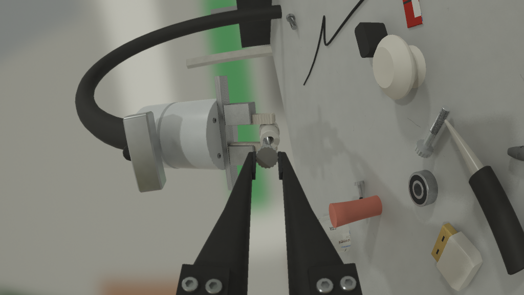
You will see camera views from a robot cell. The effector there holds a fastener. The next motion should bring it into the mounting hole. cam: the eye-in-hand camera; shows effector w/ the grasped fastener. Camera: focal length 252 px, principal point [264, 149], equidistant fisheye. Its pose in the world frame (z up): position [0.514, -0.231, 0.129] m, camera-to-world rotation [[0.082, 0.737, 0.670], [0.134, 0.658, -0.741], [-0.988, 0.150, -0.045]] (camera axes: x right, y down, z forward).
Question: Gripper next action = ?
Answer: Move the fastener 3 mm right and 3 mm toward the bottom of the picture. Then slide it straight in.
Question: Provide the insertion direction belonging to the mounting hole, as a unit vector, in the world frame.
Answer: [0.43, -0.90, -0.09]
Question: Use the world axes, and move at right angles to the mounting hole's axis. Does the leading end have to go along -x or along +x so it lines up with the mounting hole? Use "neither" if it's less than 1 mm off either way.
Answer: +x
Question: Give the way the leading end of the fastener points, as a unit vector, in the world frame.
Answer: [0.43, -0.90, -0.09]
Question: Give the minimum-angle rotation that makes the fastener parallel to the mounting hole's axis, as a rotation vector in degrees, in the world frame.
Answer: [0, 0, 0]
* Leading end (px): [266, 140]
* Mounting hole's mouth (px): [269, 140]
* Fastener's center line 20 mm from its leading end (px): [266, 147]
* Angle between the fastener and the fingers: 18°
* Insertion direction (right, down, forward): [0.00, -0.29, 0.96]
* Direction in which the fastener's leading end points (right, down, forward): [0.00, -0.29, 0.96]
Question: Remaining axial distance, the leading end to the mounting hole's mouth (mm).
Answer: Unclear at this size: about 0 to 19 mm. A closer look would help.
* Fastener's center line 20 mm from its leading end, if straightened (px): [266, 147]
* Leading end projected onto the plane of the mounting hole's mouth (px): [266, 137]
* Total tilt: 0°
